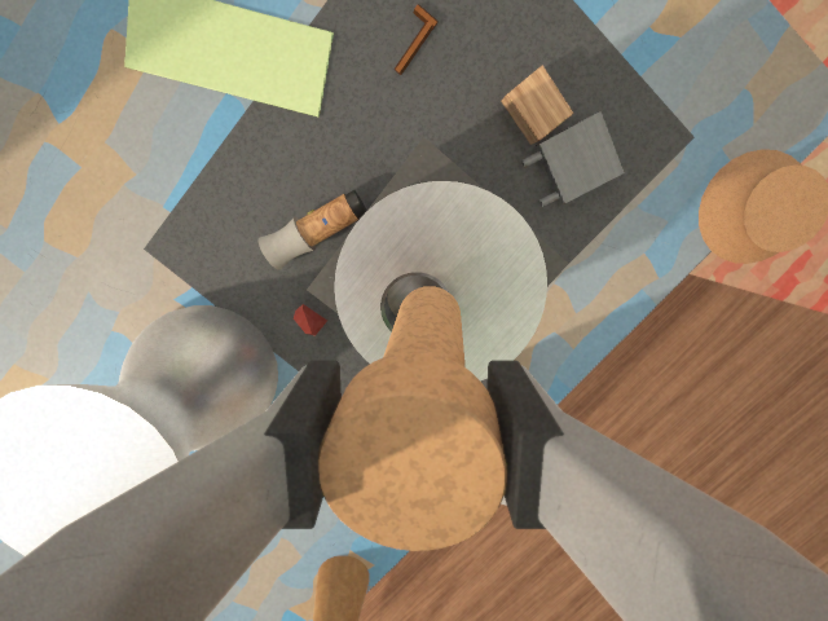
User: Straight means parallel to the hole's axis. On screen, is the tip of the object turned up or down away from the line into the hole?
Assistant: up
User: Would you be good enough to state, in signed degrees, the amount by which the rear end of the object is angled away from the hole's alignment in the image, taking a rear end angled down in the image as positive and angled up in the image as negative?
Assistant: +3°
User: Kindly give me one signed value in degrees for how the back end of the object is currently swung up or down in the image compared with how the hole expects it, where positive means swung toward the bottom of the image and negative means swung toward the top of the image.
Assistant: +3°
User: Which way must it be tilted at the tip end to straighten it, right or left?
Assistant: left
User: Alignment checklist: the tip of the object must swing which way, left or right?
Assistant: left
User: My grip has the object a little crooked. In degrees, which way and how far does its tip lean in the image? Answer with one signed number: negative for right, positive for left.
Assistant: -4°
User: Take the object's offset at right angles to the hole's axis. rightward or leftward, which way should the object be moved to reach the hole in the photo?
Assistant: leftward
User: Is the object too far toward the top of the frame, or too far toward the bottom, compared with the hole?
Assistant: Too far toward the bottom
